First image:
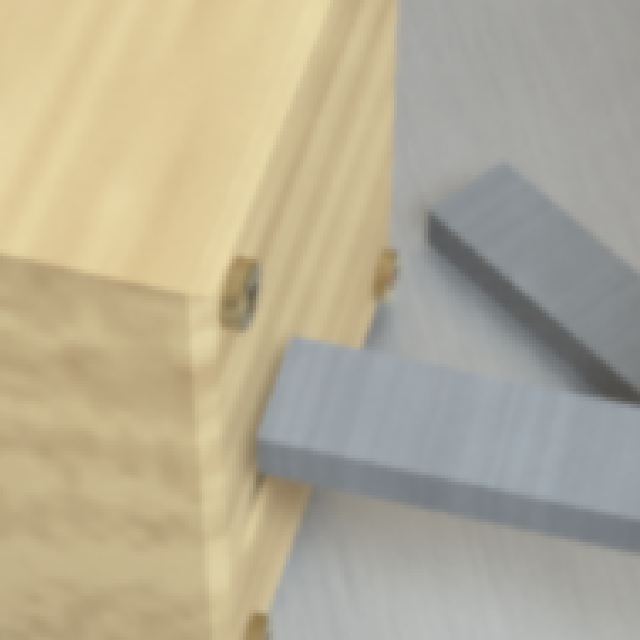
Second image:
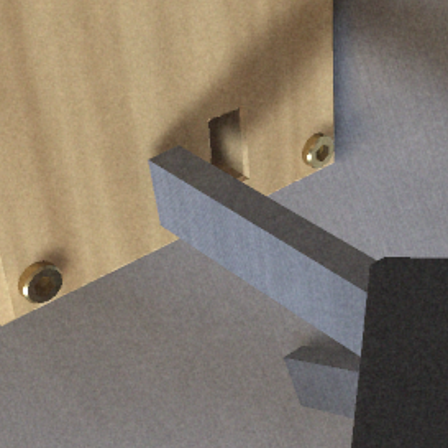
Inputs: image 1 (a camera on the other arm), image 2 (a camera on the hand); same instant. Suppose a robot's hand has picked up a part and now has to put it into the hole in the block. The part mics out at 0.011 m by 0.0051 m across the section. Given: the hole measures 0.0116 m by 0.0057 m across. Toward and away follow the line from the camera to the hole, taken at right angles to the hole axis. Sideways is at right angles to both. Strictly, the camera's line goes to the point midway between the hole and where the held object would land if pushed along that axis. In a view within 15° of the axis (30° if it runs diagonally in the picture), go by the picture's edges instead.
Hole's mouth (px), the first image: (264,478)
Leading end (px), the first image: (275,403)
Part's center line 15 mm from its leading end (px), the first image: (448,440)
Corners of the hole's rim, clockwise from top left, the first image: (282,409), (283,447), (246,548), (244,510)
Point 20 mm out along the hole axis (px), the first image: (483,528)
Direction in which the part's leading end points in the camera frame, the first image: [-0.97, -0.22, 0.12]
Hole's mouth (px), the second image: (229,150)
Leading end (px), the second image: (169,185)
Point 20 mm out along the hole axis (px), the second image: (321,205)
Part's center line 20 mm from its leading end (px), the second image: (262,243)
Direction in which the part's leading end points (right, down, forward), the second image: [-0.75, -0.41, 0.52]
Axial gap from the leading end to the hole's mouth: 1.3 mm
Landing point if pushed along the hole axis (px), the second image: (163,182)
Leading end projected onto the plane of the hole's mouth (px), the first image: (260,400)
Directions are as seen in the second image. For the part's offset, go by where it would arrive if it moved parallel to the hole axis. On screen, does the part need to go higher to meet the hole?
Yes
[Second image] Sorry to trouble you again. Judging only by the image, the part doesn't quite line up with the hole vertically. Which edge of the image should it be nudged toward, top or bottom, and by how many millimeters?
Top, 8.8 mm
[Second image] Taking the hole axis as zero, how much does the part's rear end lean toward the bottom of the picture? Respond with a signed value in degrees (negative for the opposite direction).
-1
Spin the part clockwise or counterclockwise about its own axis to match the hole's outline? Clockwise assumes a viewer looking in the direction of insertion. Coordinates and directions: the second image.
Clockwise
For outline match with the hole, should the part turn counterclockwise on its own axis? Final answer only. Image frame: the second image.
No
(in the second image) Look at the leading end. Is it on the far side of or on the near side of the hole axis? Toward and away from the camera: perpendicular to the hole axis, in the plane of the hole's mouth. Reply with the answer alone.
Near side
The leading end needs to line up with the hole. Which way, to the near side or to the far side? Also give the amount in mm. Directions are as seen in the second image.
Far side, 7.6 mm
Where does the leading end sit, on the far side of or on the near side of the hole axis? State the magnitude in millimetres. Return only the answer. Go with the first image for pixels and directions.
Near side, 9.7 mm
